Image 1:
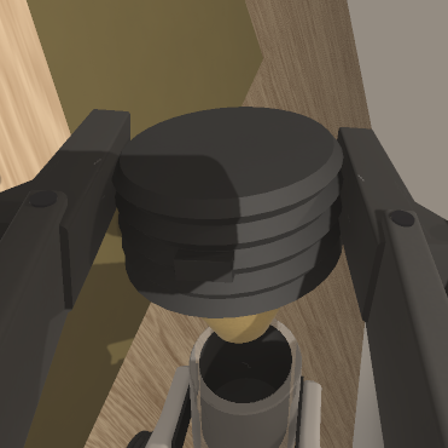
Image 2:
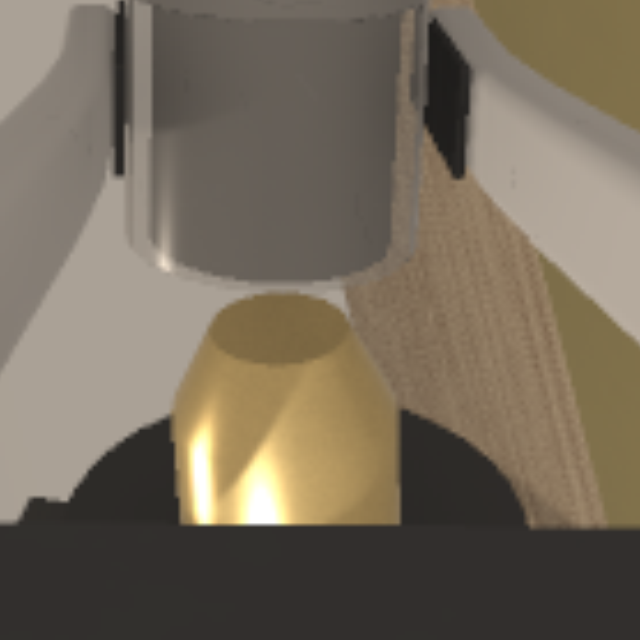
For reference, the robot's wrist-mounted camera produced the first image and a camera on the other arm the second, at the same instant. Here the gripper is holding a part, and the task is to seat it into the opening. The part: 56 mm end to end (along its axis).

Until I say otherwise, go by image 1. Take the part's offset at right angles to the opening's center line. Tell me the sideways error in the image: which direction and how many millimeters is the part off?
Left, 1.3 mm
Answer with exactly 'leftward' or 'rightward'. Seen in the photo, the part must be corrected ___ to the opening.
rightward
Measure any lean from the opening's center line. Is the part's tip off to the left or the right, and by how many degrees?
The right, 4°
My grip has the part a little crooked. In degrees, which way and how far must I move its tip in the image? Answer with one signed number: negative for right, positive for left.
4°
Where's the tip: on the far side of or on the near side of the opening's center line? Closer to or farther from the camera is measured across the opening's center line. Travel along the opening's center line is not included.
Far side
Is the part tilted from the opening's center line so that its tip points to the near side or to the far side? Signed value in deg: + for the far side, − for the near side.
-6
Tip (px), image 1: (242, 320)
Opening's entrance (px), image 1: (246, 357)
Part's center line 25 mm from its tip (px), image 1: (236, 246)
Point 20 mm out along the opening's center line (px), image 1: (246, 307)
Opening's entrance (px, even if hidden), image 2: (269, 235)
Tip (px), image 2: (279, 327)
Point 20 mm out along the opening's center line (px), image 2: (264, 393)
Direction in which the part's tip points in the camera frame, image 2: [-0.08, -0.94, -0.34]
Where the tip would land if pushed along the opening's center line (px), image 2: (282, 228)
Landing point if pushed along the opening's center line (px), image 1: (241, 350)
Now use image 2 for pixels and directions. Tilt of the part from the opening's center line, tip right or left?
Left
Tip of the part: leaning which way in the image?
Left
